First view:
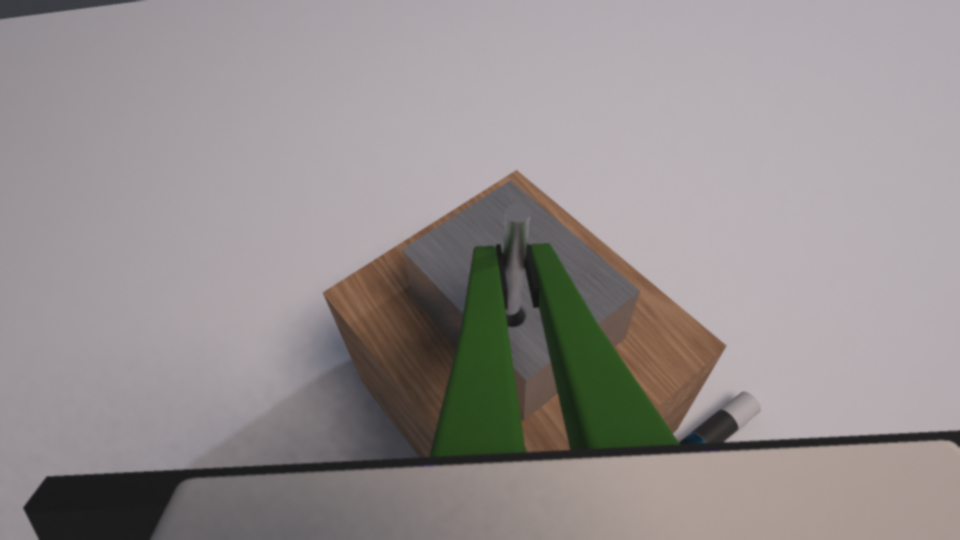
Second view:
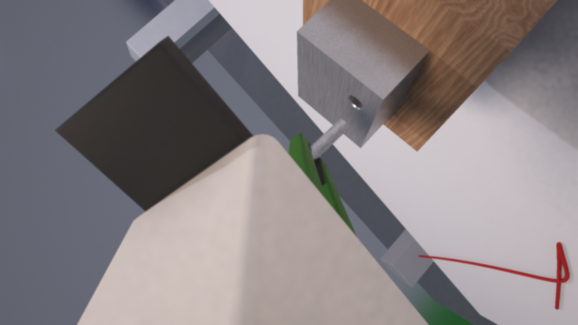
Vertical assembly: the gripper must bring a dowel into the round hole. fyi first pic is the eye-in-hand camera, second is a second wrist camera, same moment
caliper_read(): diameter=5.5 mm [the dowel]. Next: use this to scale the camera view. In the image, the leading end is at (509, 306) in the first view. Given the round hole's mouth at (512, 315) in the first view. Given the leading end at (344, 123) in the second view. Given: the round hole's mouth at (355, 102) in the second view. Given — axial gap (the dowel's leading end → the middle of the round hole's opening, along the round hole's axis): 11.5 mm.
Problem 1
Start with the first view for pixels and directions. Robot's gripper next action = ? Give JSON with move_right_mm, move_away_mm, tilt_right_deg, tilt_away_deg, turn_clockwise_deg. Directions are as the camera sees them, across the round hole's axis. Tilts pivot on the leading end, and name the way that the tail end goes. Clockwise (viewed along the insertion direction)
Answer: {"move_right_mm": 0.7, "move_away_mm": 4.1, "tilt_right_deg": -3, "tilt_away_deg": 0, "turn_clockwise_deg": 0}
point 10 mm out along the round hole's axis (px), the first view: (512, 296)
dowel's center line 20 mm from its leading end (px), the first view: (513, 261)
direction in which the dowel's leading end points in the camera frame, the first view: [-0.01, 0.58, 0.82]
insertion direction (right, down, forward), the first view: [0.04, 0.57, 0.82]
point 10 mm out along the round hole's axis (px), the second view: (339, 118)
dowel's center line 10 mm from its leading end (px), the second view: (327, 139)
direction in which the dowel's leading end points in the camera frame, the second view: [0.71, -0.67, 0.20]
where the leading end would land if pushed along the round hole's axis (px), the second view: (362, 104)
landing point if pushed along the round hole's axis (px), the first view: (509, 327)
